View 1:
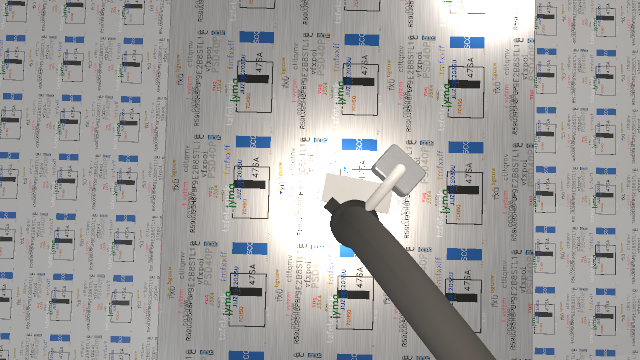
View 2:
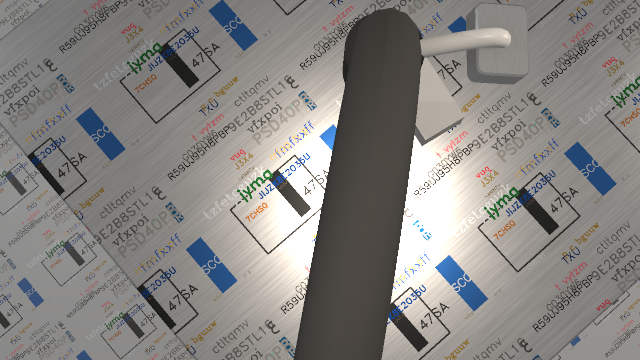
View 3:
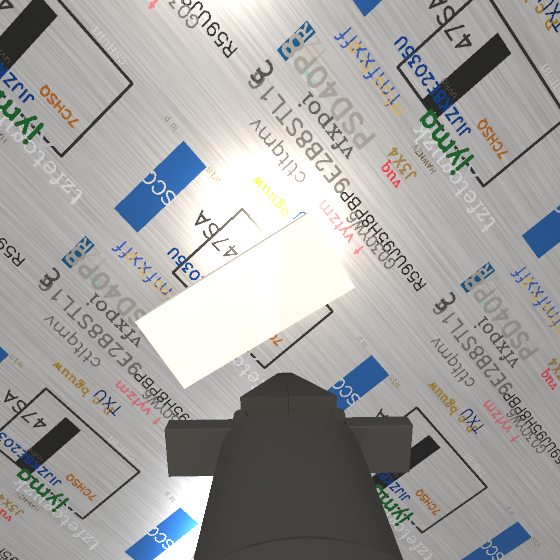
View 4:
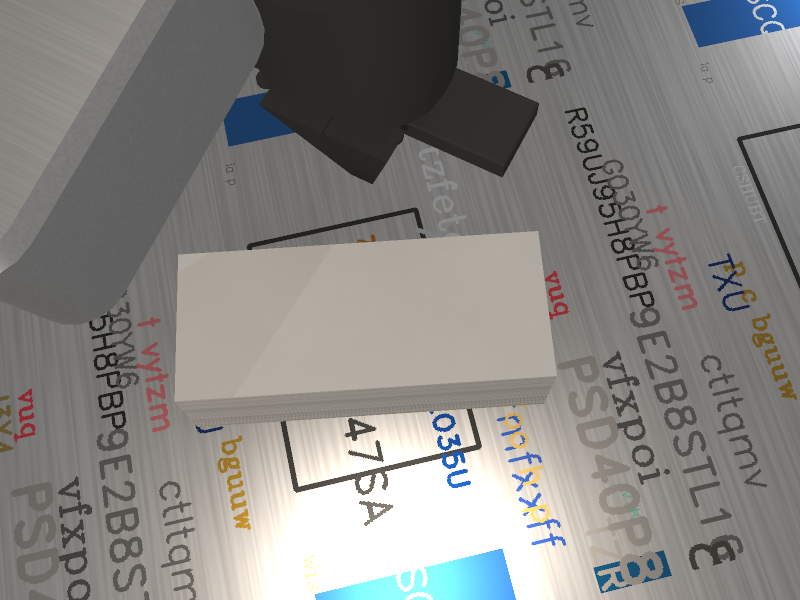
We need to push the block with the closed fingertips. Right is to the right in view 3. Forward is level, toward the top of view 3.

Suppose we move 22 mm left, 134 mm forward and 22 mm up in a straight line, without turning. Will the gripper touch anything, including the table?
No.
